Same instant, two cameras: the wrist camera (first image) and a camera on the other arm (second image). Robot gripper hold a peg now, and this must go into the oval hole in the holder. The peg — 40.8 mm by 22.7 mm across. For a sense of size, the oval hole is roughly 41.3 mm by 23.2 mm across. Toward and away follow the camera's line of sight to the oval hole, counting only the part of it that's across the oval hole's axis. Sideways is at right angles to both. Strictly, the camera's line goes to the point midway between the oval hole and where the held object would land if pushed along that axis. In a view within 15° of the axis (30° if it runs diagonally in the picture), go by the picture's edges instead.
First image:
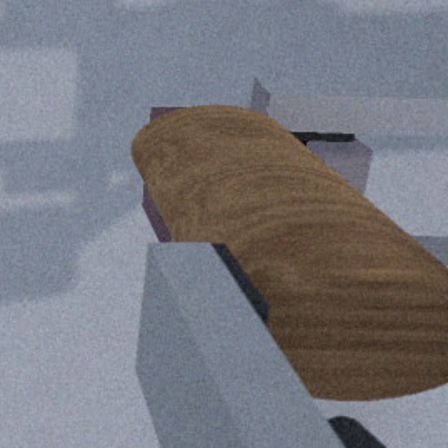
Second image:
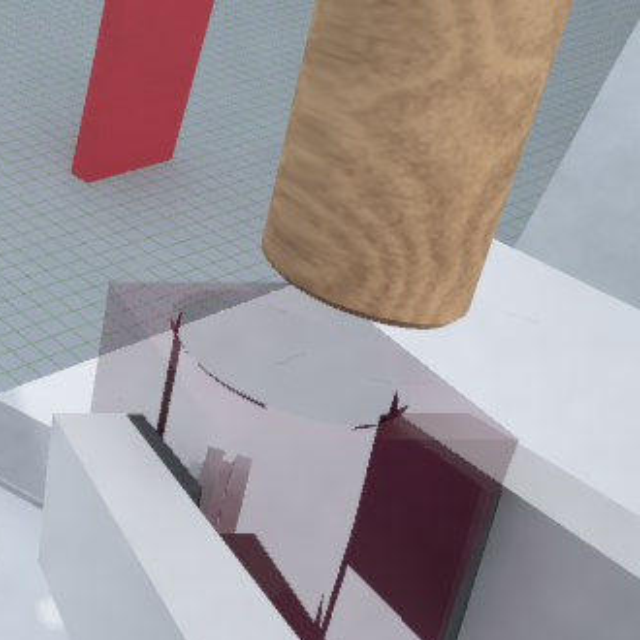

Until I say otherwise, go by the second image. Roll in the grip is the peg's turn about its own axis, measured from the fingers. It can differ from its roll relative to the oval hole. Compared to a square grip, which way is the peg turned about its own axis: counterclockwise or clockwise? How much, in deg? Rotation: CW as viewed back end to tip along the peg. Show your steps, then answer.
Across its tip, its midline runs from (283, 278) to (425, 278)
Square in the fingers, that would run from (283, 278) to (425, 278)
So it's rolled about 0°
So: 0°
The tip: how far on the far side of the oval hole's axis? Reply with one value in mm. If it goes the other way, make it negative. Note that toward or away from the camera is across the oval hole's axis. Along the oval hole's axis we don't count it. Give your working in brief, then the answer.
The second image: tip at (354, 278), oval hole at (280, 347)
The first image: tip at (209, 148), oval hole at (268, 208)
Let g be the gap along the axis, d the offset away from the second image's camera, and s the offset to the right in the second image
s ≈ 6.7 mm
In the second image it looks 11.3 mm out along the axis: 0.93 g + 0.36 d - 0.01 s = 11.3
In the first image it looks -21.1 mm out along the axis: 0.45 g - 0.84 d - 0.28 s = -21.1
Solving: g = 2.8 mm, d = 24.4 mm
So: 24.4
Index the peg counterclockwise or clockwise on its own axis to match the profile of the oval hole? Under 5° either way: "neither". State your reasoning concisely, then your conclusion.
Across its tip, its midline runs from (283, 278) to (425, 278)
Matched to the oval hole, that would run from (284, 278) to (425, 278)
So it's rolled about 1° clockwise
So: neither
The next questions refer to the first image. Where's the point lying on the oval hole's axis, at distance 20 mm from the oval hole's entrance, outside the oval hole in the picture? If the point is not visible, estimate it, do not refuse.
(292, 237)
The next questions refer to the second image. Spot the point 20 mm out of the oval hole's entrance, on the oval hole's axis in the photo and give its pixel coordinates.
(318, 191)
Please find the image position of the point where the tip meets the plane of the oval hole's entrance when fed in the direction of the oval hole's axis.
(349, 297)
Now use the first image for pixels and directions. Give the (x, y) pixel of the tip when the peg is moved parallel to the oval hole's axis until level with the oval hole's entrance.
(207, 144)
